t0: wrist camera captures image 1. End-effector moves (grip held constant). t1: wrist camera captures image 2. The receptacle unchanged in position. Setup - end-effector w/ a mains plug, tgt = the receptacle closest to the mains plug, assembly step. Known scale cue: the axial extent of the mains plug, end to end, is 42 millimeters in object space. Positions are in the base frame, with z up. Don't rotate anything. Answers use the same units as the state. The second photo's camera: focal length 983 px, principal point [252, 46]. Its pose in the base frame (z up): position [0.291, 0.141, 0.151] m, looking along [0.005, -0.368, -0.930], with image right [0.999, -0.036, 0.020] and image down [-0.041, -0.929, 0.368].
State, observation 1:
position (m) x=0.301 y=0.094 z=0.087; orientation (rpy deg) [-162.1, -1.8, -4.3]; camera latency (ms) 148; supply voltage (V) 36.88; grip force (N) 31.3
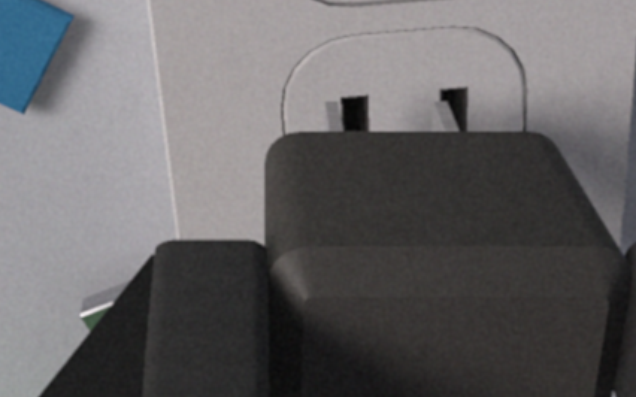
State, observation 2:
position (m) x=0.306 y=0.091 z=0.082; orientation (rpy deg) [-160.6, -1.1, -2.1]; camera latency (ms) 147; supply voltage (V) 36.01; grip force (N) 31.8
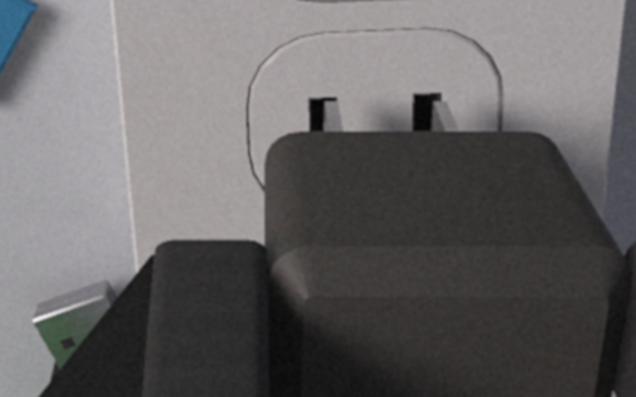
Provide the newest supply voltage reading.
36.01 V
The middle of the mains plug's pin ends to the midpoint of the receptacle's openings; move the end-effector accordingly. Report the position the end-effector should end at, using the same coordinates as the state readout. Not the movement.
x=0.306 y=0.089 z=0.078
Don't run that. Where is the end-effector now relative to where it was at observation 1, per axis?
x=0.005 y=-0.003 z=-0.005
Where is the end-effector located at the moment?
x=0.306 y=0.091 z=0.082
